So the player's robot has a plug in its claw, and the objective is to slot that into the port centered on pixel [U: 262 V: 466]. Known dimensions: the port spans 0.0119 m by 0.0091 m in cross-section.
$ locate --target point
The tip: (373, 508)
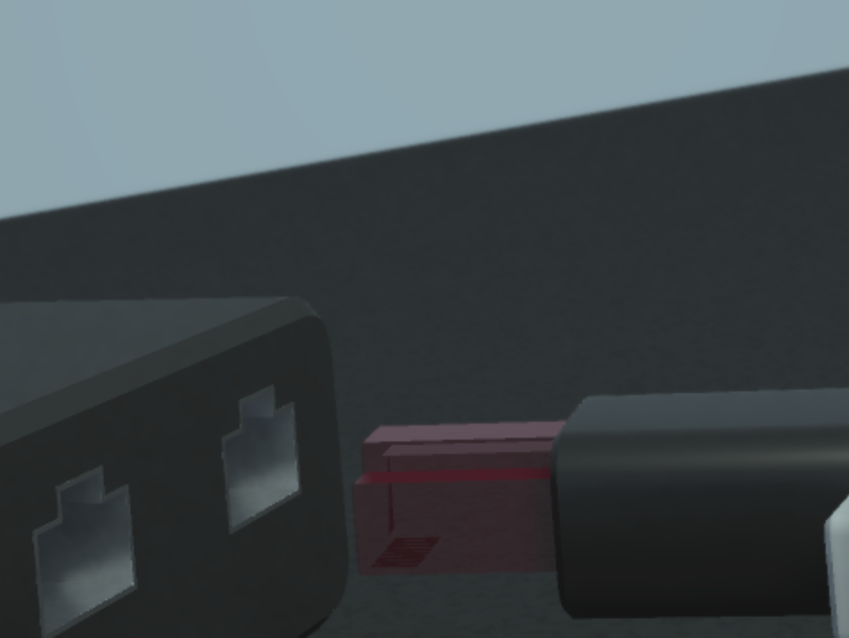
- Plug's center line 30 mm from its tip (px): (779, 499)
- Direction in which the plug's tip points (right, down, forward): [-0.98, 0.07, 0.19]
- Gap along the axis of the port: 16.4 mm
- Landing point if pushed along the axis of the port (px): (178, 505)
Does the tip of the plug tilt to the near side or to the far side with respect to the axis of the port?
Near side
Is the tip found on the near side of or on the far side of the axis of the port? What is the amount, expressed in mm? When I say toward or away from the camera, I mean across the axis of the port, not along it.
Near side, 13.5 mm
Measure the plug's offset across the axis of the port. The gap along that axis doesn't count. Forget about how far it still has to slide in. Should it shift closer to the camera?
No
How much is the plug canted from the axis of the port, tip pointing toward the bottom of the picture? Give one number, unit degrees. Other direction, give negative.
2
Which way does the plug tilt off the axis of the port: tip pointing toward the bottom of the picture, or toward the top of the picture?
Down
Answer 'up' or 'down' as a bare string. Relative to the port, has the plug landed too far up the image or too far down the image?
down
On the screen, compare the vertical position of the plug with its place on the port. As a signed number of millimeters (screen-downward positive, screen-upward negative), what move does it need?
-3.1 mm
